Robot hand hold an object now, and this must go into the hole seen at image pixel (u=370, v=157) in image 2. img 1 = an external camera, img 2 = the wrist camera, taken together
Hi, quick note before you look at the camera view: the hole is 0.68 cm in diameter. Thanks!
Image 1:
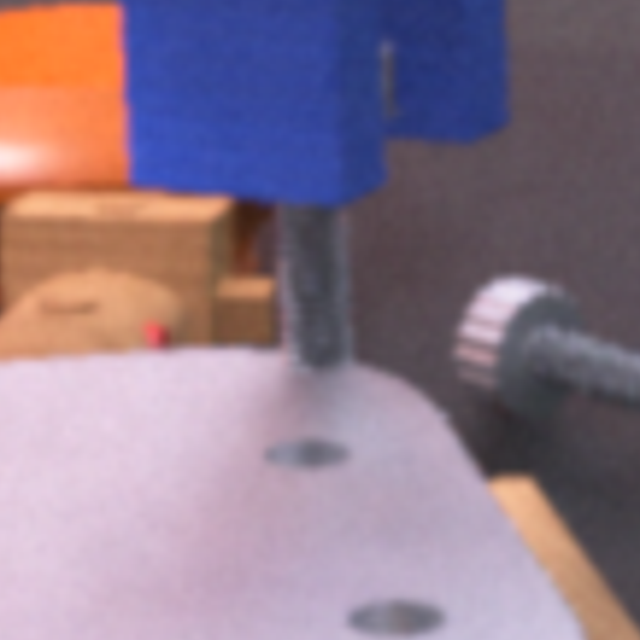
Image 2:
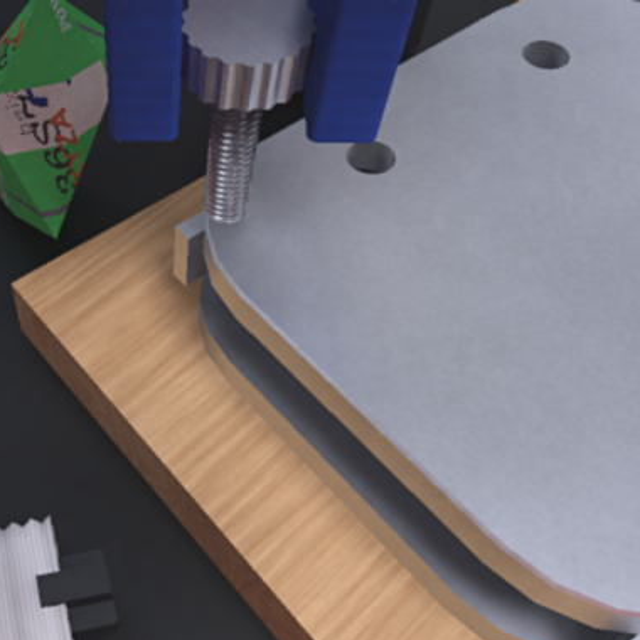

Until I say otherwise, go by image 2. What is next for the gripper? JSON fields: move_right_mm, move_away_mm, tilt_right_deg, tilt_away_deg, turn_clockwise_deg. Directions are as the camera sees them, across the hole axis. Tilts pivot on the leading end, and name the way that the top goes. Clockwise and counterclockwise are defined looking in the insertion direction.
{"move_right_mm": 17.9, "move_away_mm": 13.7, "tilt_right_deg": -1, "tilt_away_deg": 0, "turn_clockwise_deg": 0}
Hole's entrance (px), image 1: (307, 453)
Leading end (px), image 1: (317, 362)
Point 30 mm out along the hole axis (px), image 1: (297, 74)
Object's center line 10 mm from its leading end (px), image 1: (312, 247)
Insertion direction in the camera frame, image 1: [0.02, 0.98, 0.20]
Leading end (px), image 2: (224, 208)
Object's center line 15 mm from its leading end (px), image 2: (236, 114)
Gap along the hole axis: 0.2 mm
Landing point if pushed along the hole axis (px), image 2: (224, 209)
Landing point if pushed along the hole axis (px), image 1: (317, 365)
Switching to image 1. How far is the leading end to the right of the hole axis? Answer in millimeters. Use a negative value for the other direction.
1.0
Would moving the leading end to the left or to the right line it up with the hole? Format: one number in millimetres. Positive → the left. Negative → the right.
1.0
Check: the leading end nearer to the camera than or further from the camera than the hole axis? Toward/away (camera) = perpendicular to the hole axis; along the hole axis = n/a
Further
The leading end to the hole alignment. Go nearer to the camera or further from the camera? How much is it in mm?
22.5 mm nearer
